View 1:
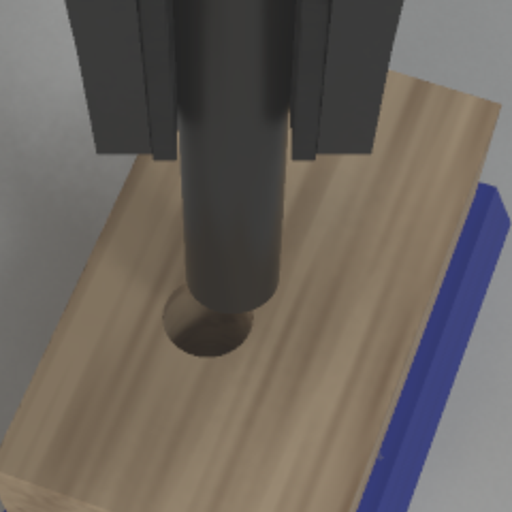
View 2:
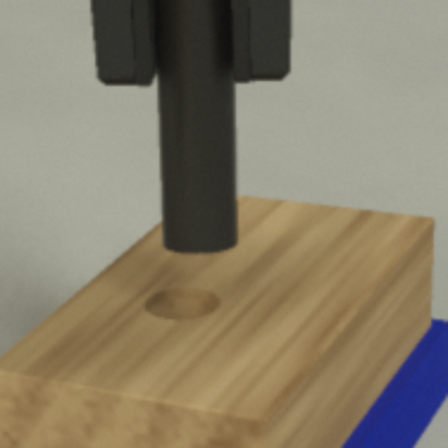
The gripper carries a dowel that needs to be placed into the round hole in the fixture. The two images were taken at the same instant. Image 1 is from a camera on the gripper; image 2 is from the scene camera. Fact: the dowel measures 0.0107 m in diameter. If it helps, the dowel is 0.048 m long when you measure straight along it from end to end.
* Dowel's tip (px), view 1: [232, 275]
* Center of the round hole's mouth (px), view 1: [208, 317]
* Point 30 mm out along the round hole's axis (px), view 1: [201, 151]
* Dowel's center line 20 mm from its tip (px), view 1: [233, 140]
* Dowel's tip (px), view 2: [200, 243]
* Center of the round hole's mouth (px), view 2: [182, 303]
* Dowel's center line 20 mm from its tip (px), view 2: [196, 102]
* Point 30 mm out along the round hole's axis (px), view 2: [172, 102]
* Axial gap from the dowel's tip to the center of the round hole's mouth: 10 mm
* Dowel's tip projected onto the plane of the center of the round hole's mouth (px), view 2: [202, 304]
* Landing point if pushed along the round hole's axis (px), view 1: [232, 320]
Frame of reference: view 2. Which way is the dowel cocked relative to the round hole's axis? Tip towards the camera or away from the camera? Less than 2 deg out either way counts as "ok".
Towards
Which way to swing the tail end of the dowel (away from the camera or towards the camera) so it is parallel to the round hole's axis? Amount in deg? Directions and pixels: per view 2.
6 deg towards
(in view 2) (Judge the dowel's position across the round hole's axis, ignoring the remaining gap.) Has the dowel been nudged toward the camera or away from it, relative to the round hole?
Toward it
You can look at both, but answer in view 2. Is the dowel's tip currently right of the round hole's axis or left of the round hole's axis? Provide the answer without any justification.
Right
